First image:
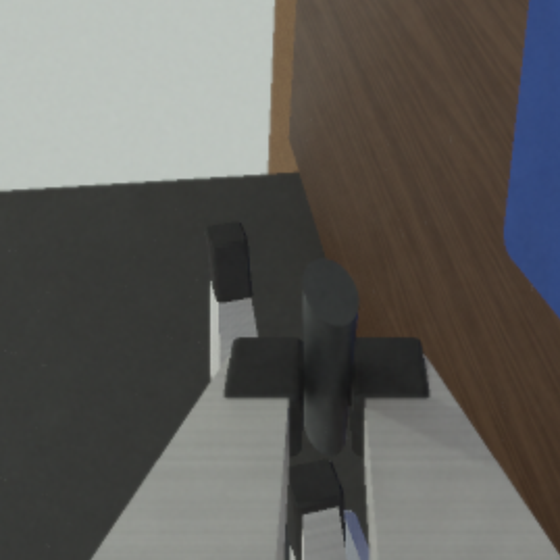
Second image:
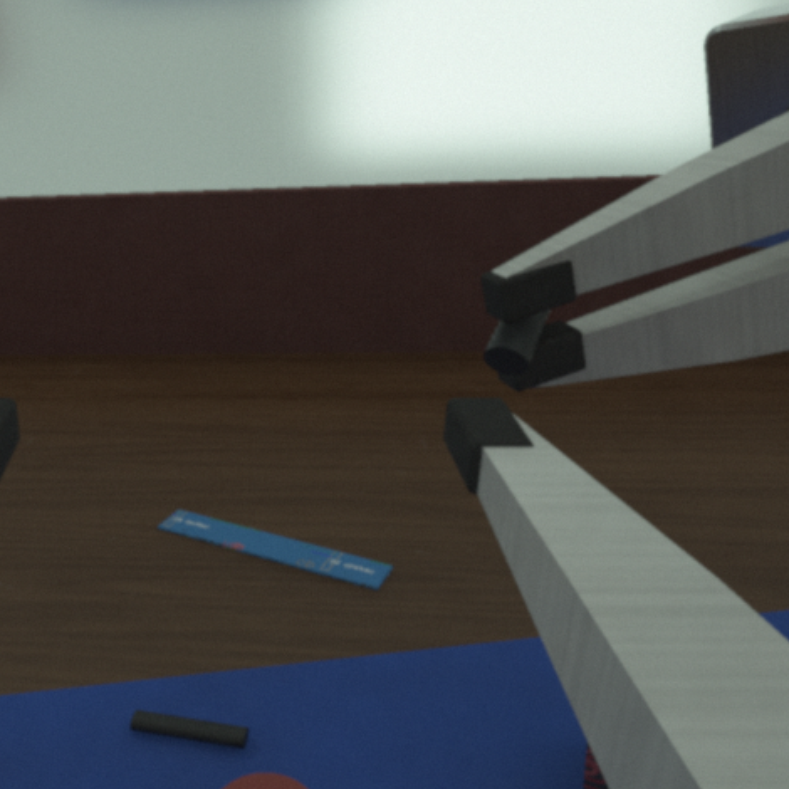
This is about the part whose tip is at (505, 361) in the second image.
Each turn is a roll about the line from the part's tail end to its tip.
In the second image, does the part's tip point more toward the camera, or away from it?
toward
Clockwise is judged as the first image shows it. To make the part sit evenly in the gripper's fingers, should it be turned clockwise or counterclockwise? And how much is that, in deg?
22° clockwise
